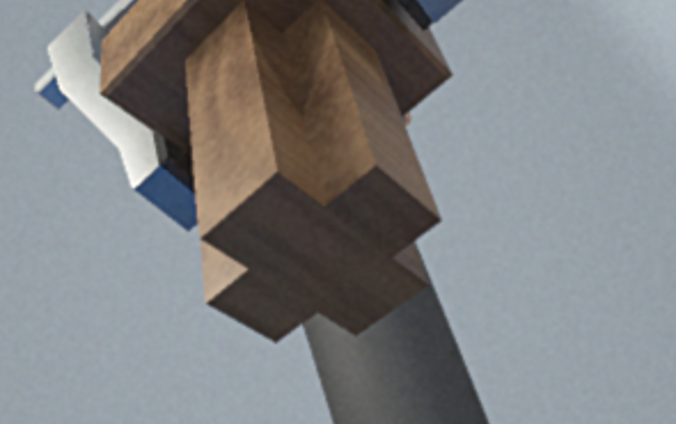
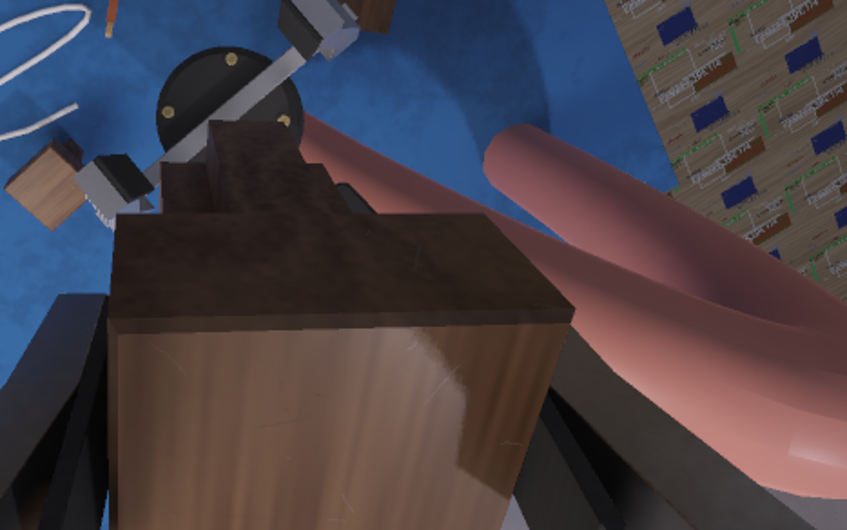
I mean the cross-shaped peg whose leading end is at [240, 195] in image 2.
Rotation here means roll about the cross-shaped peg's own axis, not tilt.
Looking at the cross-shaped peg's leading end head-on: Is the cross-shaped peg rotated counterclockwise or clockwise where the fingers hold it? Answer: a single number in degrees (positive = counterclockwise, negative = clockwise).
+6
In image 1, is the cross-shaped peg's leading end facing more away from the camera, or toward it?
Toward
